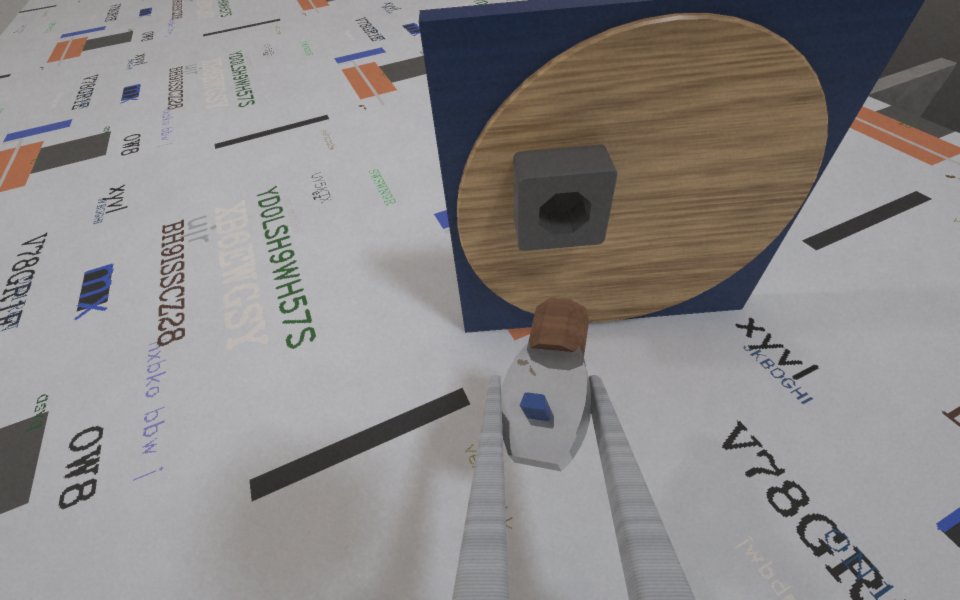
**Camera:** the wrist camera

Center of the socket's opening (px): (564, 214)
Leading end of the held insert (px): (563, 311)
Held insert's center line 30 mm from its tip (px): (541, 426)
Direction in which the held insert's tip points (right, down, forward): [0.25, -0.82, 0.51]
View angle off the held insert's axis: 58 degrees
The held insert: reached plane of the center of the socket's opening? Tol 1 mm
No
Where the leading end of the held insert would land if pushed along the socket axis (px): (546, 240)
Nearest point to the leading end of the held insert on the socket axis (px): (585, 286)
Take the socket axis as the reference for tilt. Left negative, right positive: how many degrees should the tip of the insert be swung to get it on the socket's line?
-20°
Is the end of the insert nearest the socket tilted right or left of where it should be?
right
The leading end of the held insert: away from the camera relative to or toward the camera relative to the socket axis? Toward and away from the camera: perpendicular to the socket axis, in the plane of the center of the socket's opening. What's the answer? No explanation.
Away
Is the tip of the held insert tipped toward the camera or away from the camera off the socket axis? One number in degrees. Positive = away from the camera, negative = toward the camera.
-3
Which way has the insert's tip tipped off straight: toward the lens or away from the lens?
Toward the lens, by 3°.
